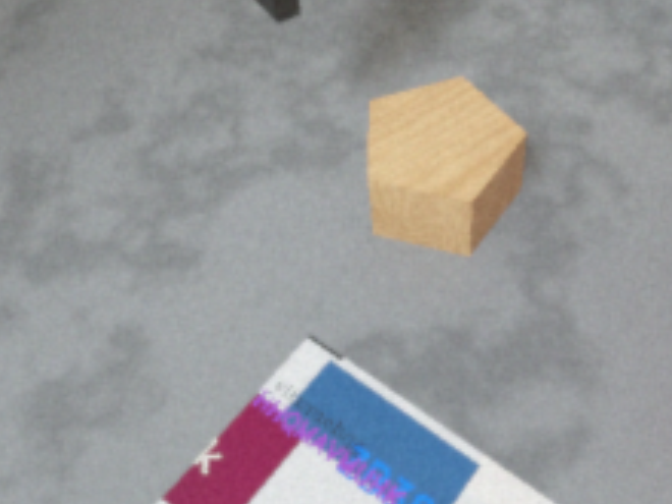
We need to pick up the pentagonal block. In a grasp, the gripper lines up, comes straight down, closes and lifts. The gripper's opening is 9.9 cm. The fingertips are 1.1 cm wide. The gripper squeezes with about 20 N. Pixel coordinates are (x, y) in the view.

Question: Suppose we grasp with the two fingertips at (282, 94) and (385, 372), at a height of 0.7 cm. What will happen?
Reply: The fingers miss it, and close on air.
